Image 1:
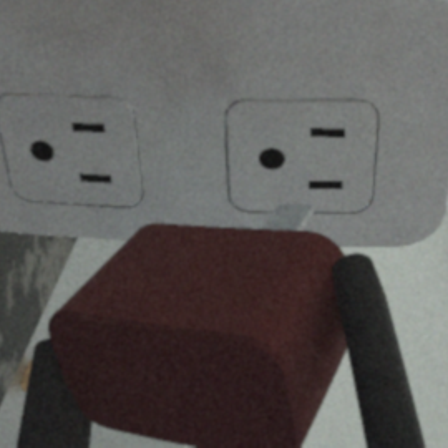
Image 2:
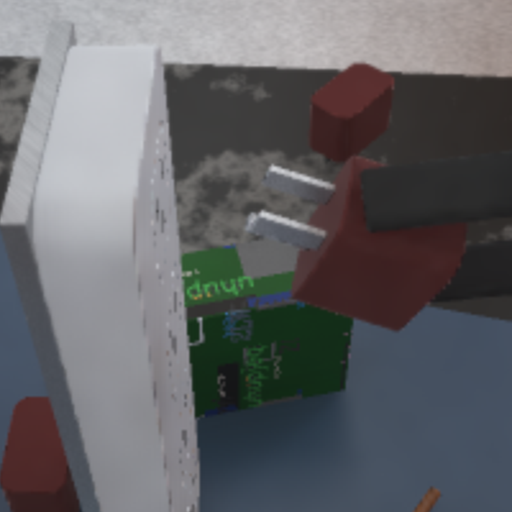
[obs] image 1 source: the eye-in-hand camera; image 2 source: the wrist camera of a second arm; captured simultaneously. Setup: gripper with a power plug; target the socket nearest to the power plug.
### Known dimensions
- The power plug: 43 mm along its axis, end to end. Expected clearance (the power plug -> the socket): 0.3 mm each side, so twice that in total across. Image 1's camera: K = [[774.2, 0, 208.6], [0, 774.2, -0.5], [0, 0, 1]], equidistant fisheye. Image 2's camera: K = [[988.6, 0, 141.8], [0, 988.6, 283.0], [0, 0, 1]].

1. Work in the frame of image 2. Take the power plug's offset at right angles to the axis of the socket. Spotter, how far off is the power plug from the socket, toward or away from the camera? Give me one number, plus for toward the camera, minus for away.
-5 mm
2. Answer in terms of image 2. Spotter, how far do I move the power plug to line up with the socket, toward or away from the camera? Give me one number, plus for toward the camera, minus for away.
+5 mm
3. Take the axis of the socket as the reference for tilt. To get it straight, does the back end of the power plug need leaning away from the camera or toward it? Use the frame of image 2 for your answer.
Toward the camera
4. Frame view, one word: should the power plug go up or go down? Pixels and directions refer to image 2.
up
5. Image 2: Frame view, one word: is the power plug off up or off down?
down
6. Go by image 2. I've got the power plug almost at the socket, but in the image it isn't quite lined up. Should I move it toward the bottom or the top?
top
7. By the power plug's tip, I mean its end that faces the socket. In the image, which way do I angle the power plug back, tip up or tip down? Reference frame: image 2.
Tip down
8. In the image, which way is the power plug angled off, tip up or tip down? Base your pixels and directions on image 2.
Tip up
